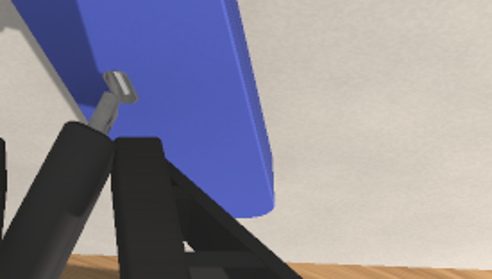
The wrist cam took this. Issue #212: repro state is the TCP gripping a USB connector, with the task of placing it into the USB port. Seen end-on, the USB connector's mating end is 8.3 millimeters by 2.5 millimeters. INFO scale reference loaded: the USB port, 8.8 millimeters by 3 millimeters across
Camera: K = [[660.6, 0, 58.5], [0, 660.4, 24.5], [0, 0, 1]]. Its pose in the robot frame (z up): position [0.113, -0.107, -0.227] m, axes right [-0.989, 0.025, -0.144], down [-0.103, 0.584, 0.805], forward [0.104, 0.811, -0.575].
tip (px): (111, 103)
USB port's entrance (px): (121, 87)
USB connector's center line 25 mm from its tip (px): (32, 256)
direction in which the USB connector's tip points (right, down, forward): [0.46, -0.78, 0.42]
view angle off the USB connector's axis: 69°
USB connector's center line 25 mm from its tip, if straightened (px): (92, 271)
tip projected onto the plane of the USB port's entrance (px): (112, 98)
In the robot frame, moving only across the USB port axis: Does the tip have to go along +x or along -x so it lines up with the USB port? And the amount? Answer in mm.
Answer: -x, 1.2 mm
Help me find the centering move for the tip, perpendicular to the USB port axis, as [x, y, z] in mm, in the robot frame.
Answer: [-1.2, -3.5, 0.0]
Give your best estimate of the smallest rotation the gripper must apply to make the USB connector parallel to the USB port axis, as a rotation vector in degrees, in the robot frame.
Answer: [6, -19, 0]
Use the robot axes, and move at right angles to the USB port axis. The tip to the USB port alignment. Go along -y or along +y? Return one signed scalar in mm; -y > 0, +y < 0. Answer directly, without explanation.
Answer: 3.5
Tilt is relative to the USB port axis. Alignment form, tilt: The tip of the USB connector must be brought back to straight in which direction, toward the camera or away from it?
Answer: The tip must be brought back 6° away from the camera.
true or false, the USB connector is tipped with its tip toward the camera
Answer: true
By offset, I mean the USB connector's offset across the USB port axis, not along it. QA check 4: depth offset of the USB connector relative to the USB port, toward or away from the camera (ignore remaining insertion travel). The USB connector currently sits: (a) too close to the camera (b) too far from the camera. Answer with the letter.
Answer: b
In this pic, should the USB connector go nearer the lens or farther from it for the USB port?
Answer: Nearer
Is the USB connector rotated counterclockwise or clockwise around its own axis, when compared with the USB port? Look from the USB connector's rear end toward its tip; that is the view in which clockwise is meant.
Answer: clockwise
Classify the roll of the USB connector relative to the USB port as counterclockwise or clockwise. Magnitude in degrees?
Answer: clockwise, 20°
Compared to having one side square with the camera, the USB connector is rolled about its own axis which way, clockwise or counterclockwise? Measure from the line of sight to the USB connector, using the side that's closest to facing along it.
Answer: counterclockwise
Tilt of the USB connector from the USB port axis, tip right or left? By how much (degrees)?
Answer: right, 19°
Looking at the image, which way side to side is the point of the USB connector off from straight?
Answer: Right
